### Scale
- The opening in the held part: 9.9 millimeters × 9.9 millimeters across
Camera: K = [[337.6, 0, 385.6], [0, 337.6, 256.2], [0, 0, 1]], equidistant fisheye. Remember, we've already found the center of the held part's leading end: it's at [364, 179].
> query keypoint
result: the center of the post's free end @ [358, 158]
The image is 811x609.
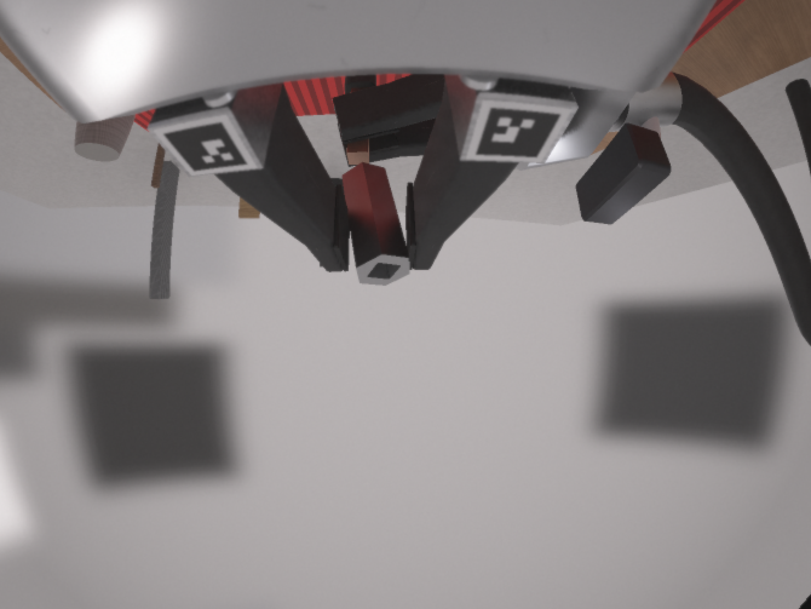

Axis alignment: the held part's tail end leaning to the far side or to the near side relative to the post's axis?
near side
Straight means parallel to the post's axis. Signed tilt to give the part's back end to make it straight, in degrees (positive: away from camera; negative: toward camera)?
+14.1°
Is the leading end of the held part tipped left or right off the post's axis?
left
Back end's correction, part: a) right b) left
b
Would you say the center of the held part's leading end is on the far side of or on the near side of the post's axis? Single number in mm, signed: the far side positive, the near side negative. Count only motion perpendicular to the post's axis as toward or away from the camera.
5
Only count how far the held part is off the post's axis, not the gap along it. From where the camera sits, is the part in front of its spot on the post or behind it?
behind
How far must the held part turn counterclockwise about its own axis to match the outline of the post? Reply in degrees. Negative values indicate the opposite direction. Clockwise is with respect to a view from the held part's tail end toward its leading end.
29.7
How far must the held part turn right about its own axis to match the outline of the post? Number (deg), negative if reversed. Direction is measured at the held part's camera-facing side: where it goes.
-29.7
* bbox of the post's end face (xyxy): [346, 151, 369, 164]
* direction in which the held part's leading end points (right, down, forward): [-0.18, -0.82, 0.54]
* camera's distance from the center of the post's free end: 15.6 cm
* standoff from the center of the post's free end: 8 mm
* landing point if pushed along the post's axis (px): [364, 164]
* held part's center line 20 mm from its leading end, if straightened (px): [364, 218]
